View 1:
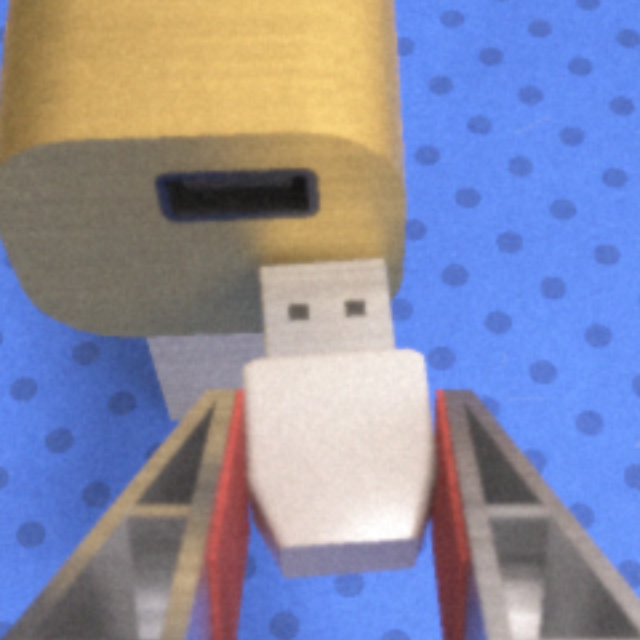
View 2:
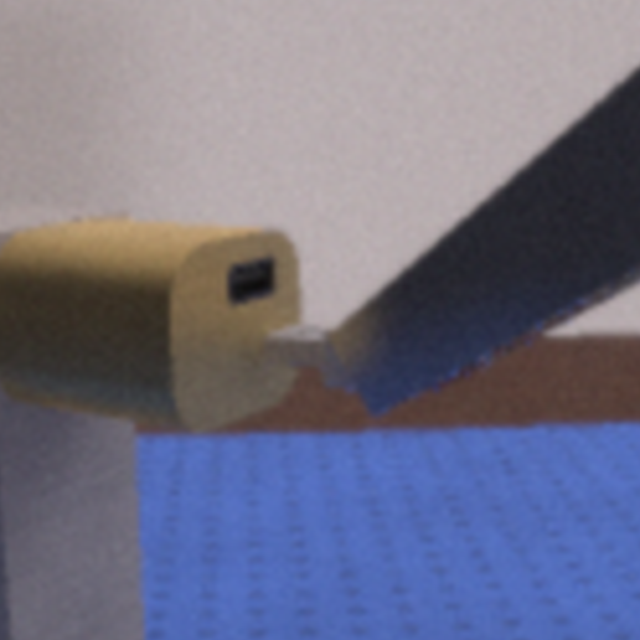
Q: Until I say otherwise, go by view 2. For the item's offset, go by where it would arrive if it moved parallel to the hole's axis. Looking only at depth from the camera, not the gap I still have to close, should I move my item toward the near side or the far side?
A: Toward the near side.

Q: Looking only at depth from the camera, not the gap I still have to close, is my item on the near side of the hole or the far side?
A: It's on the far side.

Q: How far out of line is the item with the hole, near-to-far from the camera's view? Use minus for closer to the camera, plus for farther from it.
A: +9.3 mm

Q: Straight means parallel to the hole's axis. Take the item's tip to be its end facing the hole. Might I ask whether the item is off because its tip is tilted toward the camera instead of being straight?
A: Yes

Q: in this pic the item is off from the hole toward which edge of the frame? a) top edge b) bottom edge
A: b

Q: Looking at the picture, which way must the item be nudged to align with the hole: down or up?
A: Up

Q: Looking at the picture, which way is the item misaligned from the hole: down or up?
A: Down
